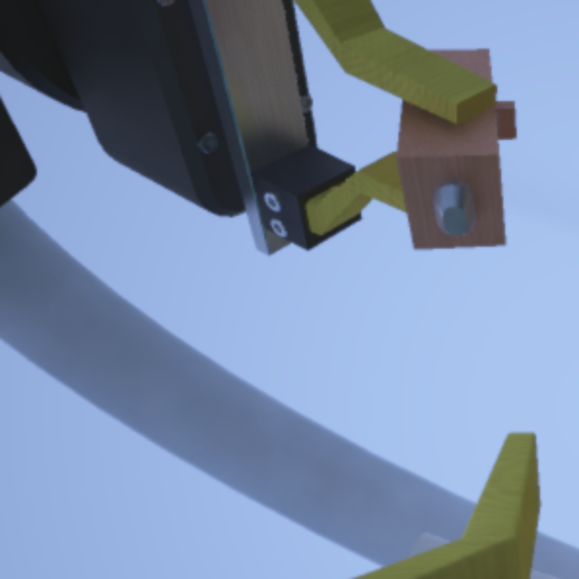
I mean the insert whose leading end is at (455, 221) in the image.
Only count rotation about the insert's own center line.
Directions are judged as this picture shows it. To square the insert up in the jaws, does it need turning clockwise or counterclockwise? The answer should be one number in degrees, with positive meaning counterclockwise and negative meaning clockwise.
-6
